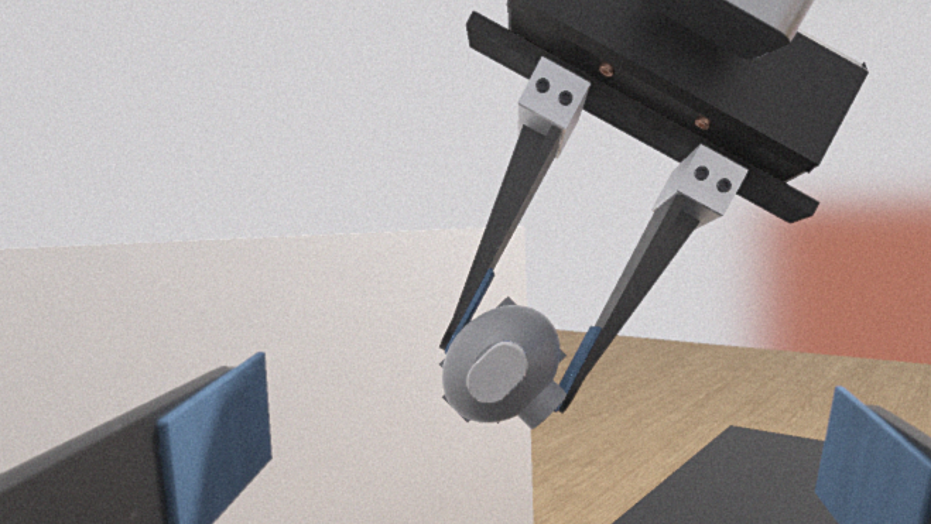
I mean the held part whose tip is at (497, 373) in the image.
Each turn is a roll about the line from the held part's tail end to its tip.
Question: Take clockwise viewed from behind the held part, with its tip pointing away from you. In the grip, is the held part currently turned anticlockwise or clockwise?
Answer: anticlockwise
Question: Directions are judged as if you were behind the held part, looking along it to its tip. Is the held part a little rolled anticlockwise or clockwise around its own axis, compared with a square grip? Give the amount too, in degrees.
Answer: 17 deg anticlockwise
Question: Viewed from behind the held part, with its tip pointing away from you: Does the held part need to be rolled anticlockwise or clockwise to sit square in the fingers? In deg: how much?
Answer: 17 deg clockwise
